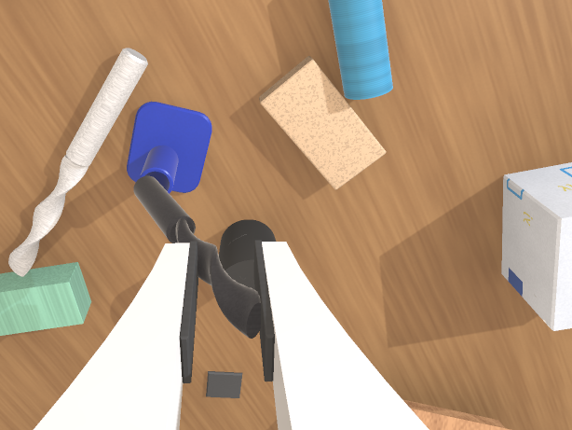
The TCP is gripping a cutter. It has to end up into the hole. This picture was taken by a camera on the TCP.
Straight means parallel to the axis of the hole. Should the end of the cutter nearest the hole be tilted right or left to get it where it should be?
right

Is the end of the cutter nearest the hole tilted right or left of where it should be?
left

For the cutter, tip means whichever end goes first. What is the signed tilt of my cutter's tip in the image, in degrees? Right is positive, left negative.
-23°

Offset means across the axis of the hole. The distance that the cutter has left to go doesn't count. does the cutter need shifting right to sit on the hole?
yes

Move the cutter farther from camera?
No

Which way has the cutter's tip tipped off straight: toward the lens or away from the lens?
Away from the lens, by 10°.

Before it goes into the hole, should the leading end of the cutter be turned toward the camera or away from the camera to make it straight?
toward

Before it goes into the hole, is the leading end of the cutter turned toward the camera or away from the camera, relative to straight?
away
